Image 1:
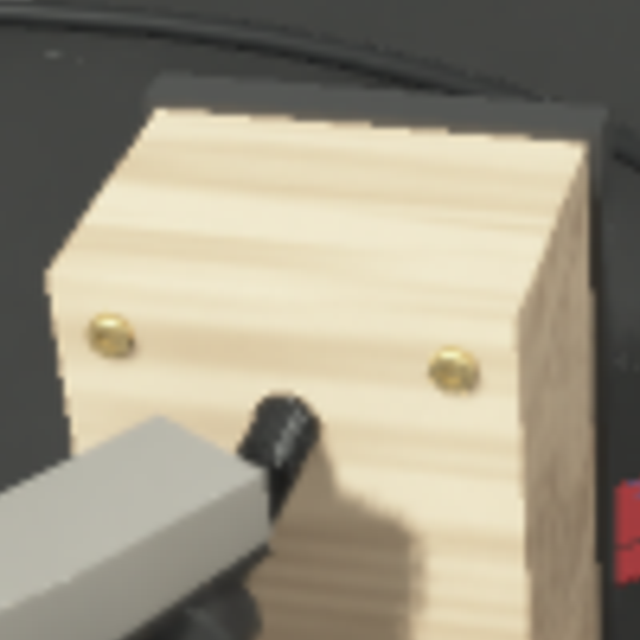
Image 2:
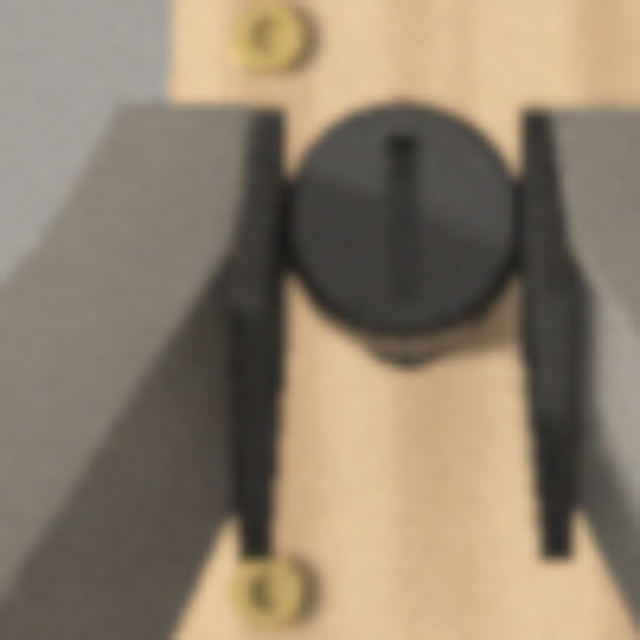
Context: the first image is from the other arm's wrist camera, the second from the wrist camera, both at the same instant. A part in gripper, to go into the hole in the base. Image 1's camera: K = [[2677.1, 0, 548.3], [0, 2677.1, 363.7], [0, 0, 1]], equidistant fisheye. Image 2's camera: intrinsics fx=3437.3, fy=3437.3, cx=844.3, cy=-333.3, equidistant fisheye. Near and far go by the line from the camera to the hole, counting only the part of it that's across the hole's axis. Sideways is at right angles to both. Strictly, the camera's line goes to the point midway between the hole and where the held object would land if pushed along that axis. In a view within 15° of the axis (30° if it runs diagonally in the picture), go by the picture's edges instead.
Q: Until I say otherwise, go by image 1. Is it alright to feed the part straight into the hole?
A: Yes. It's lined up and straight, so slide it straight in.
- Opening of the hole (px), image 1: (287, 422)
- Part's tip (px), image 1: (287, 423)
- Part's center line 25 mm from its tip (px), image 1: (198, 601)
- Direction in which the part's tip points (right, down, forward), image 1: [0.21, -0.56, 0.80]
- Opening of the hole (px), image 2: (406, 314)
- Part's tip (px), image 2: (406, 313)
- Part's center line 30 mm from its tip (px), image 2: (403, 225)
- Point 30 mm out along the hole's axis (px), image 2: (405, 226)
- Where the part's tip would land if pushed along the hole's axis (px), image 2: (406, 314)
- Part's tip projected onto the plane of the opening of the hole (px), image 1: (288, 422)
